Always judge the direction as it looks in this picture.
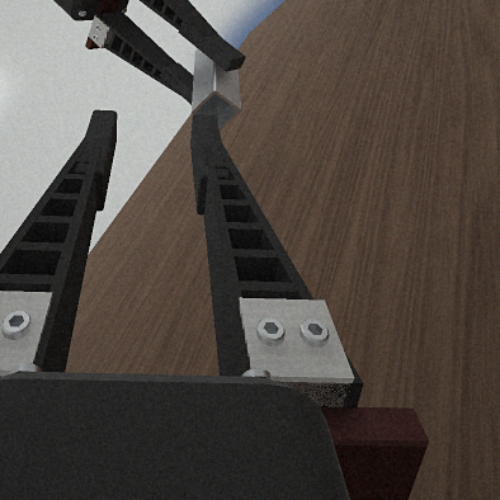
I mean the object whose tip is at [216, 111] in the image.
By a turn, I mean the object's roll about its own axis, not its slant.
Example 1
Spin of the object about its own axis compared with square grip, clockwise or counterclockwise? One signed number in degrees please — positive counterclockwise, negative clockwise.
-19
